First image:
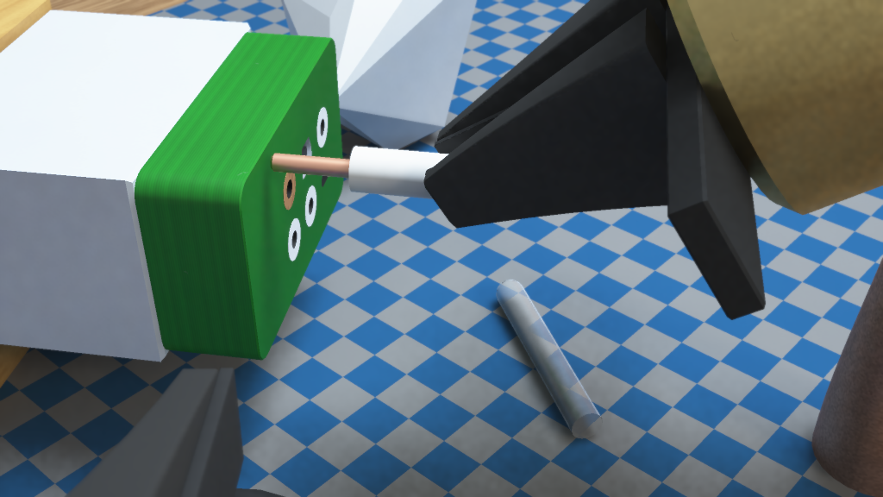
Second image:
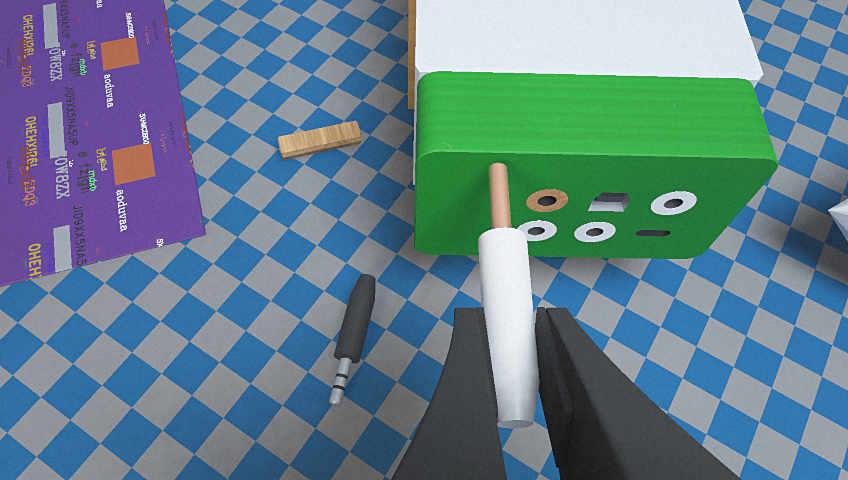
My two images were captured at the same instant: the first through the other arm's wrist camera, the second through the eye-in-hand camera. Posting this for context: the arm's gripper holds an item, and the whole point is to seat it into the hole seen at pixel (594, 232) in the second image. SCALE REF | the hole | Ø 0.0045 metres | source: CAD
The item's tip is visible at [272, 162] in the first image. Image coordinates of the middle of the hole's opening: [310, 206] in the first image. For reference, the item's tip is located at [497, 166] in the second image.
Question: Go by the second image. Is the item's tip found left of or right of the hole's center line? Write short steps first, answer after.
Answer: Tip at [497, 166], hole at [594, 232]
Gap along the axis ≈ 1.4 mm
Pushed straight in, it lands at [497, 161]
Its miss has a component of 88.6 px left
Scale that way ≈ 4.31 px/mm
Offset = 88.6 / 4.31 = 20.6 mm
Answer: Left
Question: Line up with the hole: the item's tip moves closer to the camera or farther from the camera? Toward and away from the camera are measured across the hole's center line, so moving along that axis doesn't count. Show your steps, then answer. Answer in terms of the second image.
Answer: The second image: tip at [497, 166], hole at [594, 232]
The first image: tip at [272, 162], hole at [310, 206]
Let g be the gap along the axis, d the offset away from the second image's camera, and s the offset to the right in the second image
s ≈ -20.6 mm
In the second image it looks -16.9 mm out along the axis: 0.87 g + 0.48 d + 0.03 s = -16.9
In the first image it looks -8.7 mm across the axis (down is positive): 0.67 d - 0.74 s = -8.7
Solving: g = 1.0 mm, d = -35.7 mm
Answer: Farther
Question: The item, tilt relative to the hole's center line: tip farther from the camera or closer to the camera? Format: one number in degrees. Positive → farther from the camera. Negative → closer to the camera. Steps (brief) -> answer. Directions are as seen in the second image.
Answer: If it were straight, the item would be seen about 54° from end-on
It's seen about 55° from end-on
Its rear end leans 55 - 54 = 1° farther from the camera, so its tip points closer to the camera
Answer: -1
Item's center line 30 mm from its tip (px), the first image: [409, 173]
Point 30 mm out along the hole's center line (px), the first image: [428, 216]
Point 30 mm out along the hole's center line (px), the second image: [610, 342]
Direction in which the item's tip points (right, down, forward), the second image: [0.00, -0.87, 0.49]
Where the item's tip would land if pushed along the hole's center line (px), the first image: [265, 161]
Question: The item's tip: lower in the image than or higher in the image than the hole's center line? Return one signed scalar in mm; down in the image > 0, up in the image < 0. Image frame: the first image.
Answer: -9.4
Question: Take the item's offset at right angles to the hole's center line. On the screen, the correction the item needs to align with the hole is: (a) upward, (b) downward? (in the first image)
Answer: (b) downward
